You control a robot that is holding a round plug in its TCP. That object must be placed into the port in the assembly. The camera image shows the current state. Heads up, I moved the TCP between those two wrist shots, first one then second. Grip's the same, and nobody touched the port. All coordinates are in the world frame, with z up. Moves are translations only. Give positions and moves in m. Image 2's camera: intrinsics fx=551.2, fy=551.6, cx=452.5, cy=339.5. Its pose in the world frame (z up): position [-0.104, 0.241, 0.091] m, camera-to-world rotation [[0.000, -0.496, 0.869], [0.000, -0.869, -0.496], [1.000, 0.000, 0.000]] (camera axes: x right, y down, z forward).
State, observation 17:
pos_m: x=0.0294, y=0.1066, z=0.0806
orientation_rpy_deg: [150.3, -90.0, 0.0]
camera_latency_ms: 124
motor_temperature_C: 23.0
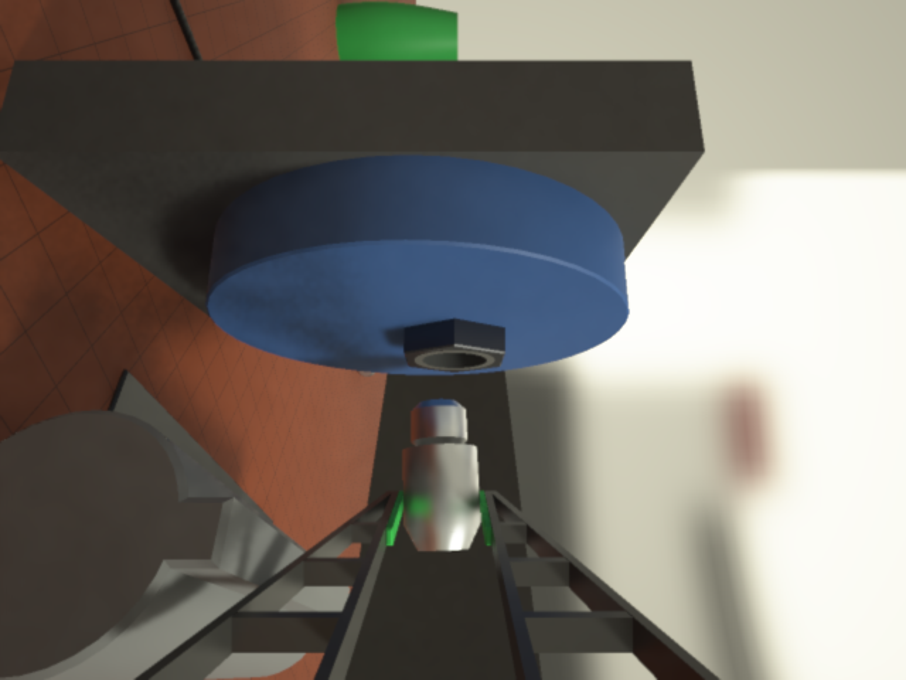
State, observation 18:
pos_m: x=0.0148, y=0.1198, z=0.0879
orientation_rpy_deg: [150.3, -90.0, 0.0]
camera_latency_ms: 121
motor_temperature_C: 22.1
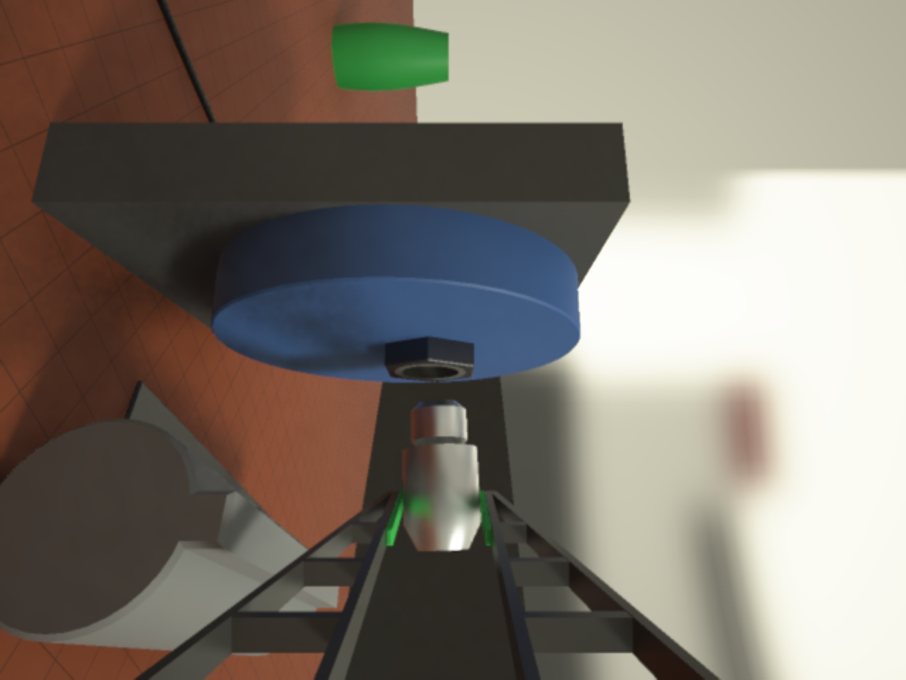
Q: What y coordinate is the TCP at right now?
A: 0.1198 m
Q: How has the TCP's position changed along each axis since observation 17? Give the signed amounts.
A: x=-0.0146, y=0.0132, z=0.0073
